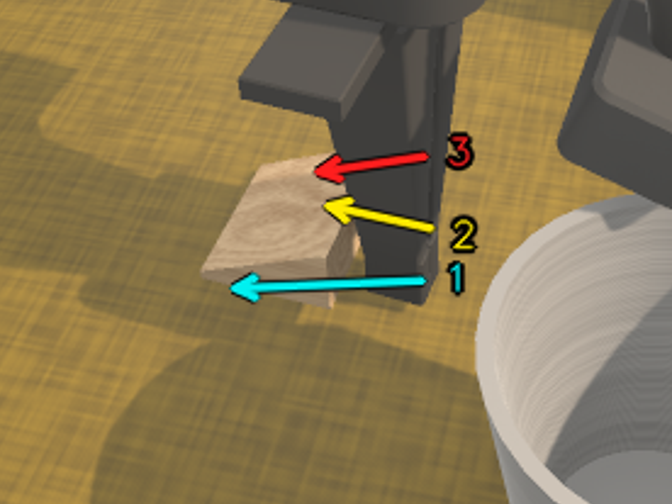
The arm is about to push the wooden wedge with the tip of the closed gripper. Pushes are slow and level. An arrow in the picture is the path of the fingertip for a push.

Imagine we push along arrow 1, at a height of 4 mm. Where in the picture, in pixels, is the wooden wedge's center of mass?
[308, 222]

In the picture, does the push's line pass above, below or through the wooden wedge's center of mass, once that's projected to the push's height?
Below it

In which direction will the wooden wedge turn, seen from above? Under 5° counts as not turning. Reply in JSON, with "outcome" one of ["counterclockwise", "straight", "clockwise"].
{"outcome": "clockwise"}
